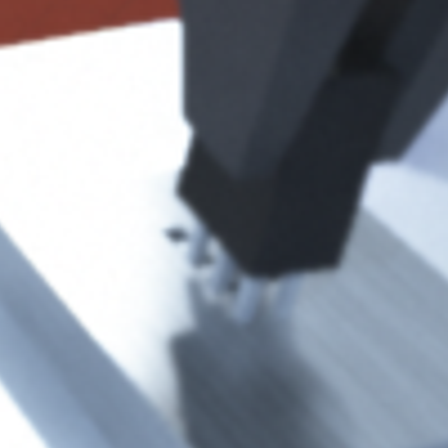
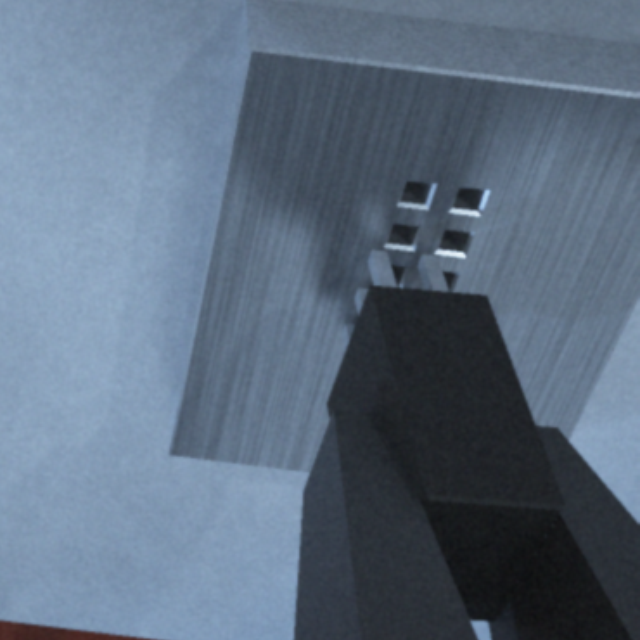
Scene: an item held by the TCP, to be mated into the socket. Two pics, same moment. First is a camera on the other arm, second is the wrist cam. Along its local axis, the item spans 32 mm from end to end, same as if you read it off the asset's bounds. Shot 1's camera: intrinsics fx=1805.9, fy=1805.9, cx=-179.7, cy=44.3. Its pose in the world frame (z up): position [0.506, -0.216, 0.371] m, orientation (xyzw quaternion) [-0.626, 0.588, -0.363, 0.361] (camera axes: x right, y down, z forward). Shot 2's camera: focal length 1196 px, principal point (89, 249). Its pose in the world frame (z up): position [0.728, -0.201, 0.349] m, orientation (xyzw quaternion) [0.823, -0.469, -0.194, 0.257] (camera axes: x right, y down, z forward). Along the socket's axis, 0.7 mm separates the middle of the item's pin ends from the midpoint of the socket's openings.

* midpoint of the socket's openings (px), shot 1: (220, 254)
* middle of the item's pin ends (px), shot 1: (236, 287)
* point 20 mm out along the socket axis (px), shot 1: (244, 103)
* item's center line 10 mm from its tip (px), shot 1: (258, 213)
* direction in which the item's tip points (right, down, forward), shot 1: [-0.13, 0.87, 0.48]
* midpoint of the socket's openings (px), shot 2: (428, 240)
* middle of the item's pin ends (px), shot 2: (387, 296)
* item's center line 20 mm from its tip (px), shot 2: (430, 449)
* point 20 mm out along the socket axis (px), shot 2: (463, 380)
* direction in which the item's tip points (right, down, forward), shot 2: [0.00, -0.65, 0.76]
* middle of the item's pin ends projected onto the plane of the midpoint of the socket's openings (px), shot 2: (387, 291)
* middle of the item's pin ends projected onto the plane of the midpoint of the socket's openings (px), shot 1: (235, 293)

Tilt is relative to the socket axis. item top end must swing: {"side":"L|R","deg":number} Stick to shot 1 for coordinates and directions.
{"side":"L","deg":5.6}

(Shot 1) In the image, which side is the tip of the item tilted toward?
Left

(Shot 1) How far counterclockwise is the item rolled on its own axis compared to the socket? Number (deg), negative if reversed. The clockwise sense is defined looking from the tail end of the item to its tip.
-1.5

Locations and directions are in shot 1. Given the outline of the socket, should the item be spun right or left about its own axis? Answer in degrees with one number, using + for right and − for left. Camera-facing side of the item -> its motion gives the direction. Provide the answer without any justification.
1.5

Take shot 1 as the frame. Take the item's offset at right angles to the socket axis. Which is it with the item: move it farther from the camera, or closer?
Move it farther from the camera, 7.0 mm.

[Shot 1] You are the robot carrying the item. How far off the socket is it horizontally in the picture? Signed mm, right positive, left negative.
+2.4 mm

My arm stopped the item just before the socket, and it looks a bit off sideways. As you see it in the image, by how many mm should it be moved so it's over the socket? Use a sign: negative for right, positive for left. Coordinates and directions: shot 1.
+2.4 mm
